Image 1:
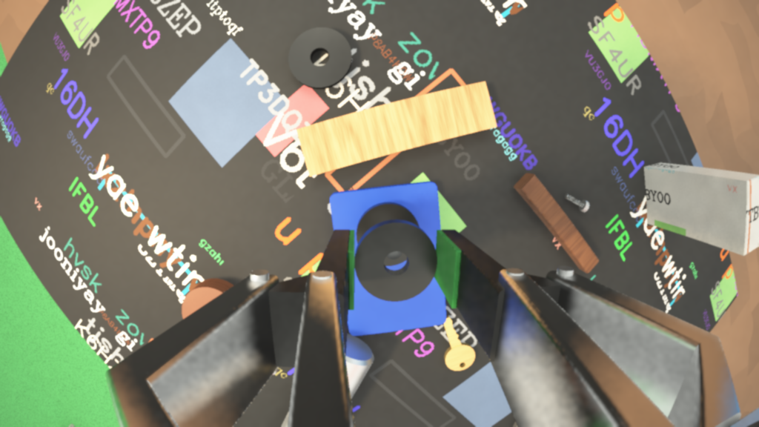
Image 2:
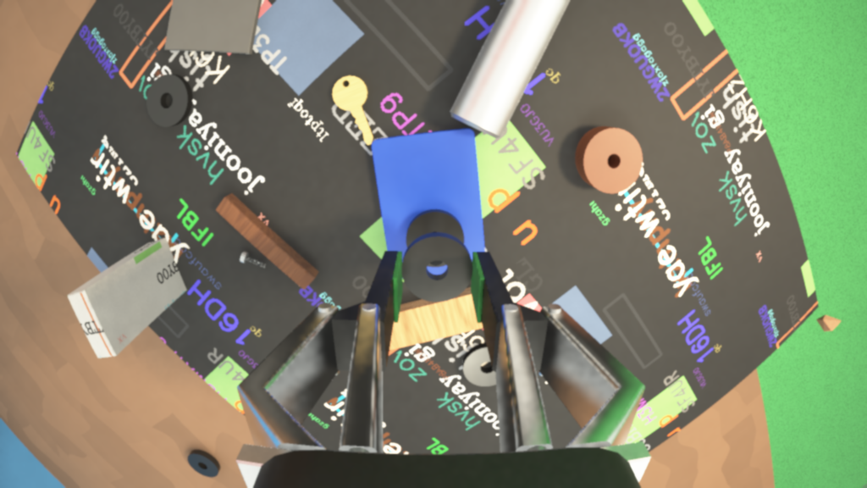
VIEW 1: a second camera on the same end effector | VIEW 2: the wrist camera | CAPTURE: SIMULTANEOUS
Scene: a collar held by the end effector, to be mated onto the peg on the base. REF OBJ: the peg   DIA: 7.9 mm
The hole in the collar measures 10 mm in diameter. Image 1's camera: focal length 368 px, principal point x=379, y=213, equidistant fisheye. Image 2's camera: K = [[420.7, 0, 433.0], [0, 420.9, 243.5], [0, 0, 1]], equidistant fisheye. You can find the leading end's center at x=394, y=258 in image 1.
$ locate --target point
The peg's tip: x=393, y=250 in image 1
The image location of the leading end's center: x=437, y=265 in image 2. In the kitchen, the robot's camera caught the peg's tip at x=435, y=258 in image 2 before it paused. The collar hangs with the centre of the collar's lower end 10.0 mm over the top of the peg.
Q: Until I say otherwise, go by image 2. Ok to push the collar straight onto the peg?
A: Yes. It's lined up and straight, so guide it straight on.
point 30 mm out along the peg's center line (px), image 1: x=401, y=273
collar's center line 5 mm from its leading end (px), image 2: x=437, y=269
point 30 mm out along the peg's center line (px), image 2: x=436, y=283
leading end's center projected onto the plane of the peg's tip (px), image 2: x=436, y=257
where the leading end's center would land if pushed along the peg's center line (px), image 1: x=392, y=251
